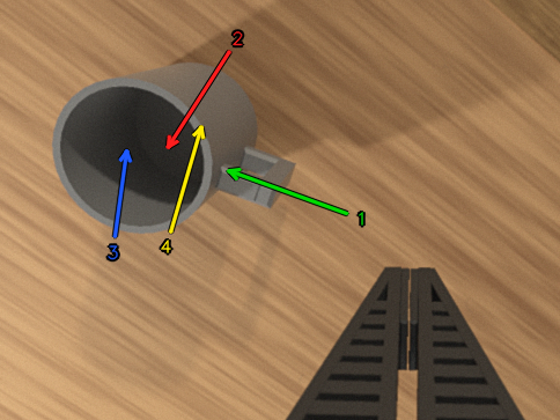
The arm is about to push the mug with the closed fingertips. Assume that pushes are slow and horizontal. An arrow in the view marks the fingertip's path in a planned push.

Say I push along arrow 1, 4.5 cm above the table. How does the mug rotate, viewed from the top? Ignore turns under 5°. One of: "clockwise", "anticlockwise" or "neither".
neither
